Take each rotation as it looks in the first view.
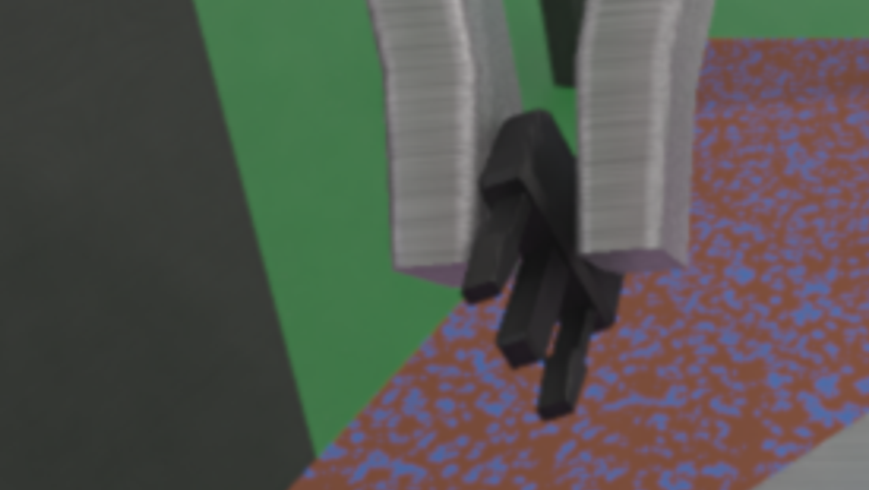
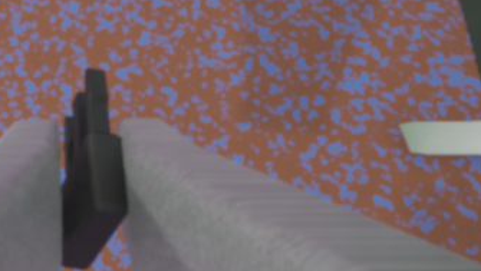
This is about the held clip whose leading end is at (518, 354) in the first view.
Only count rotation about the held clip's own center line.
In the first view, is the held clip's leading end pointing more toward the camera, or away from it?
Toward
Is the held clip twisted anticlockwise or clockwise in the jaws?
Anticlockwise
